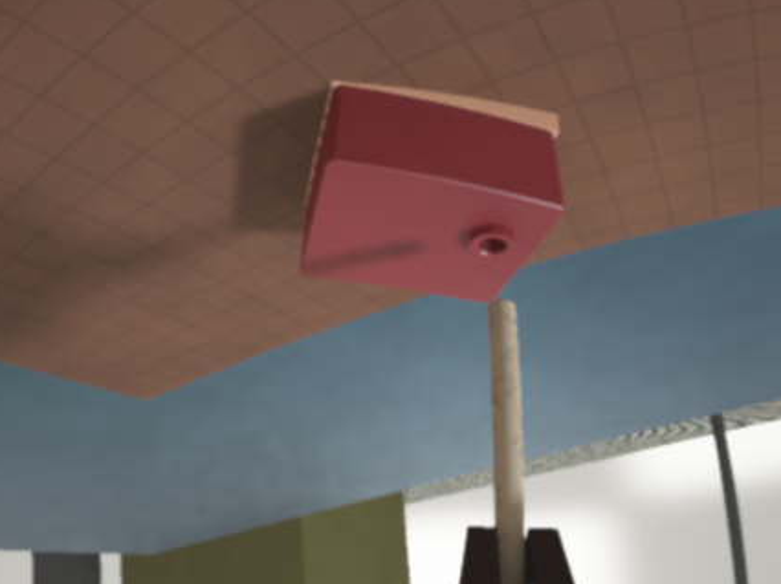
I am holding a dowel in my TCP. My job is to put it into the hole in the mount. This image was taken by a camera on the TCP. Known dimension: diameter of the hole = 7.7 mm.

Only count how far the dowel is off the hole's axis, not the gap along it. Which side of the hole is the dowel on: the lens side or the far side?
the lens side
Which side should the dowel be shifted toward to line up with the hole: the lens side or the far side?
the far side
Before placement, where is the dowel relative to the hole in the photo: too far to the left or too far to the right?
It's too far to the right.
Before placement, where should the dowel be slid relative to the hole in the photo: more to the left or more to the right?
It should be slid more to the left.
